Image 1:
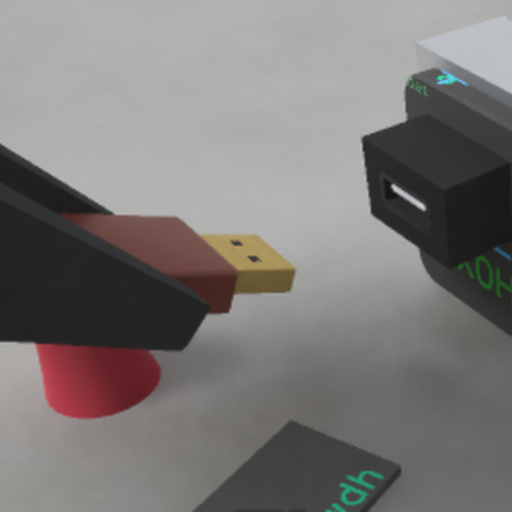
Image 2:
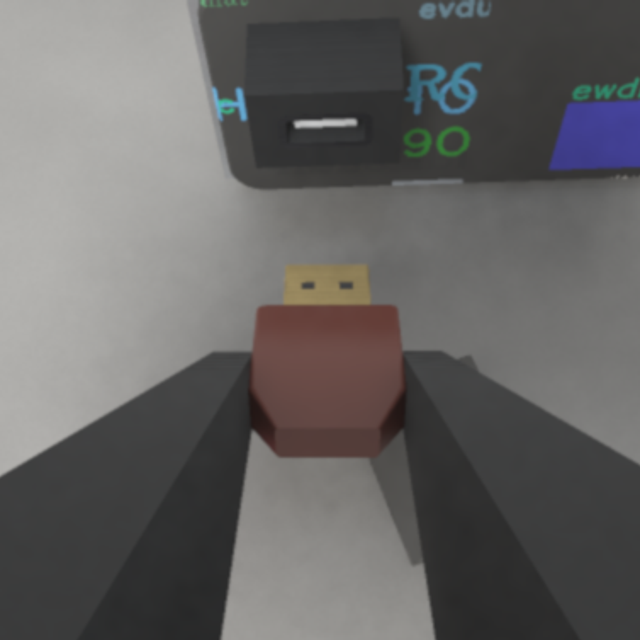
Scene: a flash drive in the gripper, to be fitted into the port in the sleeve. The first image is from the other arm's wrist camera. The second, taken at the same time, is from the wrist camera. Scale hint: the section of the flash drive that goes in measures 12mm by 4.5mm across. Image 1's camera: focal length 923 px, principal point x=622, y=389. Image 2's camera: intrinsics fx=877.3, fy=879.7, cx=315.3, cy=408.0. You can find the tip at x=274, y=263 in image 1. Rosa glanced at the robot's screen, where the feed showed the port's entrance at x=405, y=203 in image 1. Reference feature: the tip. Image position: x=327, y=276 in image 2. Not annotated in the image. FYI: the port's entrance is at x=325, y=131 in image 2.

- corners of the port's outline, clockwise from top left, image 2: x=285, y=121, x=365, y=118, x=365, y=140, x=287, y=143

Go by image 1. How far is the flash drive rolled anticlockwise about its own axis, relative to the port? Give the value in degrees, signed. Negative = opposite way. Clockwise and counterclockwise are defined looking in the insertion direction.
-2
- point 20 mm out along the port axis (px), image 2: x=326, y=236
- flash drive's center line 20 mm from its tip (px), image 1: x=152, y=264
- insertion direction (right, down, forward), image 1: [0.69, -0.45, 0.57]
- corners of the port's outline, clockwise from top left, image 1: x=383, y=177, x=425, y=205, x=427, y=229, x=386, y=201
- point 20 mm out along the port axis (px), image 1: x=307, y=243

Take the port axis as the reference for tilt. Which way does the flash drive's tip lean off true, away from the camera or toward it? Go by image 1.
Away

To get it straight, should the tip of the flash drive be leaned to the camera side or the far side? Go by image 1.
Lean it 15° to the camera side.
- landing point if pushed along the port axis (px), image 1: x=405, y=208
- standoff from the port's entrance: 26.3 mm

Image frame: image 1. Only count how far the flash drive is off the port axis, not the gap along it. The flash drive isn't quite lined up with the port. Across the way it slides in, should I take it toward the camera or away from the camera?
toward

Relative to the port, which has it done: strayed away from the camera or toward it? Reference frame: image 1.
away
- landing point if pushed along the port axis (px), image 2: x=325, y=135
